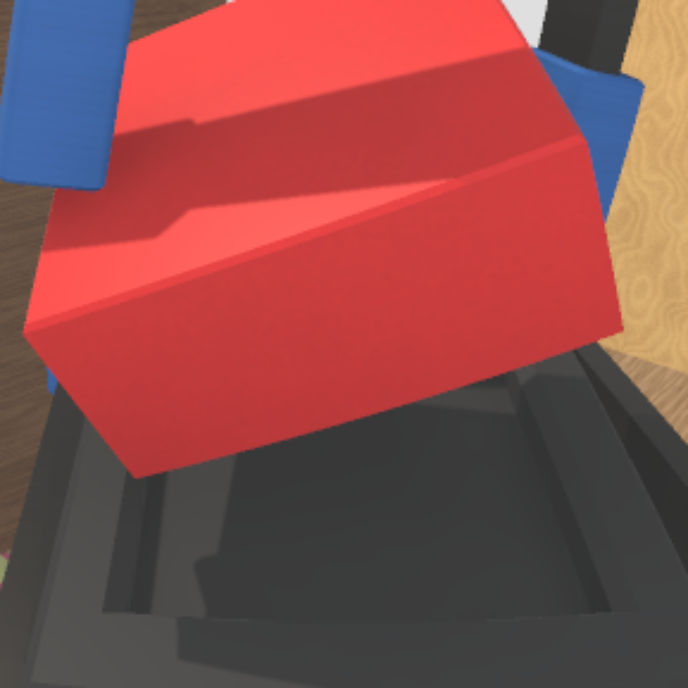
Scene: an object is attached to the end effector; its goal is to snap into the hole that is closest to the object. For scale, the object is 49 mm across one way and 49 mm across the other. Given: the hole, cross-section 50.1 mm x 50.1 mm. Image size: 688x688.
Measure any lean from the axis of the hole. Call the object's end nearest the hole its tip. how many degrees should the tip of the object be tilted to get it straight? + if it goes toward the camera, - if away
+17.9°

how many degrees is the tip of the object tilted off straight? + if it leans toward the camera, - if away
-17.9°

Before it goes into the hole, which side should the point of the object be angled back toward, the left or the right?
It should be angled back toward the left.

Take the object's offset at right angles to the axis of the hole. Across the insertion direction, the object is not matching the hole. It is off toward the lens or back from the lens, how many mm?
Back from the lens, 6 mm.

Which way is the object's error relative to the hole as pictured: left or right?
Left

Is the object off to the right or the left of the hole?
It's off to the left.

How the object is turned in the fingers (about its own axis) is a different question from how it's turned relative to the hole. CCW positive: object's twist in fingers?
-11.3°
